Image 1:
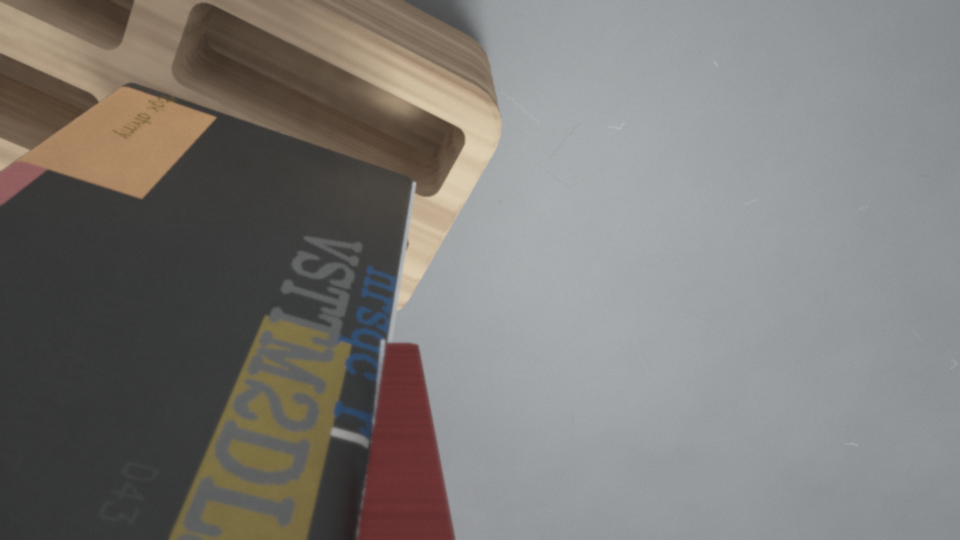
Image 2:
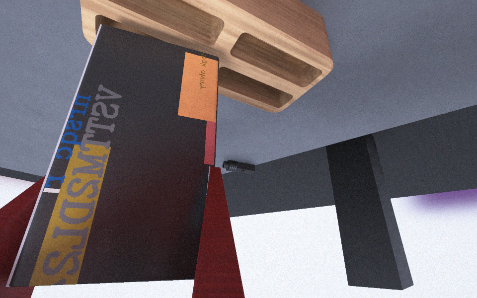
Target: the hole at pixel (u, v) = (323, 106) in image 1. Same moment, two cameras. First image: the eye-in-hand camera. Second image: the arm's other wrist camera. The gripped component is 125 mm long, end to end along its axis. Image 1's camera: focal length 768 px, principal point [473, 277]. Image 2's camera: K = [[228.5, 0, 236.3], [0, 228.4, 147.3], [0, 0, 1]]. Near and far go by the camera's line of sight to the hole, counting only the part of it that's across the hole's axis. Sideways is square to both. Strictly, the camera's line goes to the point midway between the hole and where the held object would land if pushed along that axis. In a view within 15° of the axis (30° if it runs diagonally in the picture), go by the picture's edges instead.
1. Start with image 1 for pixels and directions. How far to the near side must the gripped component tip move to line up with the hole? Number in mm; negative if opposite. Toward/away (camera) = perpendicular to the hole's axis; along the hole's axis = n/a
14.6

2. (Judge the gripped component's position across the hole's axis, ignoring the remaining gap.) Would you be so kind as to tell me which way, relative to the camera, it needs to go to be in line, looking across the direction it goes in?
Toward the camera

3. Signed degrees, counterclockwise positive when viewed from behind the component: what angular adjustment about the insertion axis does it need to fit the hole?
-8

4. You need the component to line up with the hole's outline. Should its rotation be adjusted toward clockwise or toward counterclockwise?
It should be adjusted toward clockwise.

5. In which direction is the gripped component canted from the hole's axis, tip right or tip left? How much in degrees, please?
2 degrees right

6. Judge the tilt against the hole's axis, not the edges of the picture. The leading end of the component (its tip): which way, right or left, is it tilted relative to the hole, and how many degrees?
Right, 2°

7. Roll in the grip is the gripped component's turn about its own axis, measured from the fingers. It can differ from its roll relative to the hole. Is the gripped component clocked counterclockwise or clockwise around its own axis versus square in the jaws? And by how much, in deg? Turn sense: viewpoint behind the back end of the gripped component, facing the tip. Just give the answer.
20 degrees clockwise

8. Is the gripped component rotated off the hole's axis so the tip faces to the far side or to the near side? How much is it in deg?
1 degree to the far side

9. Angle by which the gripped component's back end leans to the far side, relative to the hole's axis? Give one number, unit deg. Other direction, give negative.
-1

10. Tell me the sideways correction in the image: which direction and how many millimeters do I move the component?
Right, 6.4 mm

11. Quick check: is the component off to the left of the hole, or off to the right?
It's off to the left.

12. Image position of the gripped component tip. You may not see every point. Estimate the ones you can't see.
[265, 167]

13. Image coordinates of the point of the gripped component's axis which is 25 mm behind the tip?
[238, 211]

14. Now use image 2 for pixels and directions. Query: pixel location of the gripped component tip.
[163, 53]

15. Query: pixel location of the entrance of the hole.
[153, 49]

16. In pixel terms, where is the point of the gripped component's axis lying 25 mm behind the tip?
[158, 84]

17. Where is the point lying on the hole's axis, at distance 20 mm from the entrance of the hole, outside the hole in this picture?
[147, 70]

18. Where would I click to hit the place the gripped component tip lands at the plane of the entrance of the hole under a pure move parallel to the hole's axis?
[167, 37]

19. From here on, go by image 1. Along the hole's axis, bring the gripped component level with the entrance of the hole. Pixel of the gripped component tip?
[276, 145]

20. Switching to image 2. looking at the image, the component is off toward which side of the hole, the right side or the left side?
the right side
